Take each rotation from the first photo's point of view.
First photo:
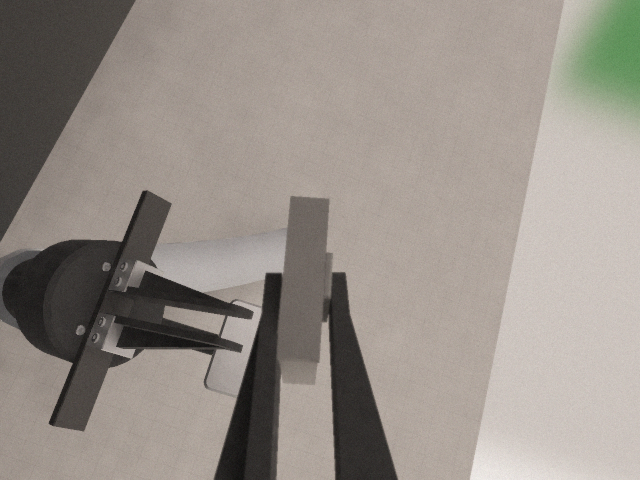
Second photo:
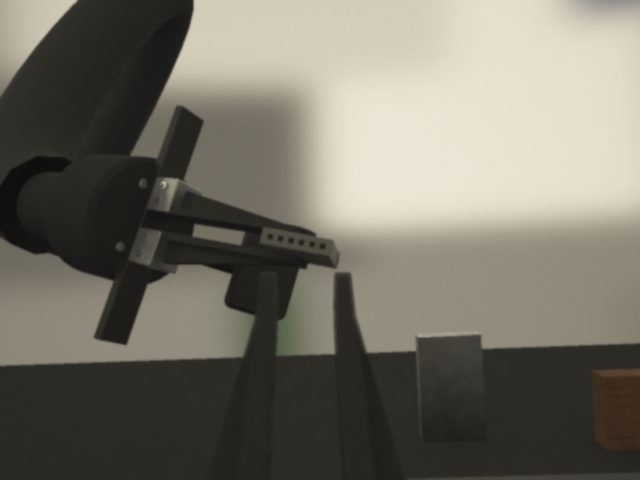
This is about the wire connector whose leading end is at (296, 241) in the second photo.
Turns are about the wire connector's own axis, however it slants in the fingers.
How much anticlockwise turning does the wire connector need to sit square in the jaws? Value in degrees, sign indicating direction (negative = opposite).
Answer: 4
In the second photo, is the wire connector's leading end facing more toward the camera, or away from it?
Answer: toward
